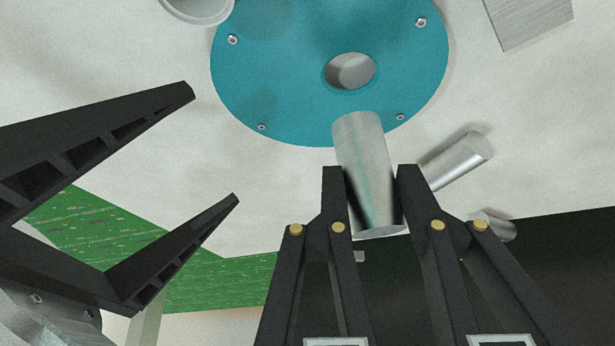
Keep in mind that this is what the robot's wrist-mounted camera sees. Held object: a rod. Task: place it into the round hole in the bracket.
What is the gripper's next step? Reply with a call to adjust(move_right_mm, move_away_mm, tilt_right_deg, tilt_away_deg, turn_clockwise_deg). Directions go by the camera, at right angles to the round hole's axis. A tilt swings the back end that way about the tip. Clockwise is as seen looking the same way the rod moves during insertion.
adjust(0.2, -4.1, -5, -10, 0)

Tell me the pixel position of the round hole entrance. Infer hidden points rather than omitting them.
[350, 75]

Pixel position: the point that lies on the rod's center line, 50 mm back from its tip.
[376, 223]

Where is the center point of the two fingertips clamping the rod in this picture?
[368, 175]

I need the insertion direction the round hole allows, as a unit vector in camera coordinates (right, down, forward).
[-0.02, -0.86, 0.50]

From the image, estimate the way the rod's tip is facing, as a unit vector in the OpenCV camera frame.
[-0.14, -0.92, 0.37]

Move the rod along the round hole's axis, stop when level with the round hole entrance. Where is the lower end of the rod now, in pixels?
[350, 80]

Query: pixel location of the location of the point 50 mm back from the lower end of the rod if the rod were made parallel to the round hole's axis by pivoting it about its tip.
[365, 218]
